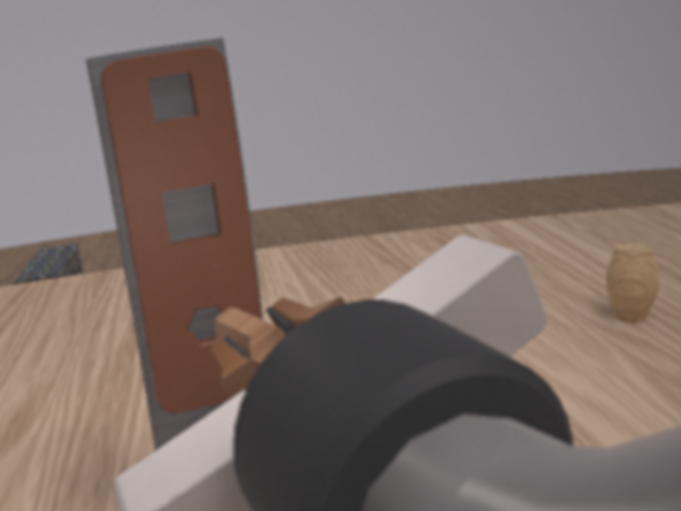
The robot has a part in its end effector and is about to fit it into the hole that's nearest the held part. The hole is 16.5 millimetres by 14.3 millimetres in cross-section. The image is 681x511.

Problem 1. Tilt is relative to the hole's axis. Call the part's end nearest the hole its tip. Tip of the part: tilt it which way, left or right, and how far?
5.7° to the right
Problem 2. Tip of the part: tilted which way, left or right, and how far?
5.7° to the left
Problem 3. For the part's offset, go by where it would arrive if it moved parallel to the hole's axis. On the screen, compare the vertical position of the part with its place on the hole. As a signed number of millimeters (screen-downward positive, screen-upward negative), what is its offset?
-4.4 mm
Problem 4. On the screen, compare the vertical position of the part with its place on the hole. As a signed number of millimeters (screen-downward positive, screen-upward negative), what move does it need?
+4.4 mm
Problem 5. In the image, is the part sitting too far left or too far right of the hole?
Right
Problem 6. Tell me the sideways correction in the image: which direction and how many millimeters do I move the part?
Left, 4.6 mm
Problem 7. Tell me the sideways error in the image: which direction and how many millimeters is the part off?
Right, 4.6 mm
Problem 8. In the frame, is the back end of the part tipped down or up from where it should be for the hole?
up
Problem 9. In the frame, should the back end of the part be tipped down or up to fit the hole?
down
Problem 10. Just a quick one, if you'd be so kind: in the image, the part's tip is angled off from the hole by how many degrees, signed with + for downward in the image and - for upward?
+6.1°
